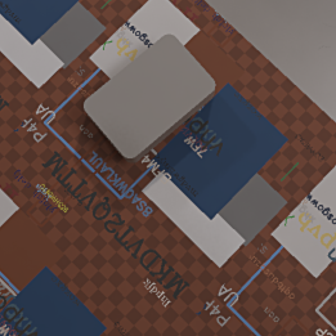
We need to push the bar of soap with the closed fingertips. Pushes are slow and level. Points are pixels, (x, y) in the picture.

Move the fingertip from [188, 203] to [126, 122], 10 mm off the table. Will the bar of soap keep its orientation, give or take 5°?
No.
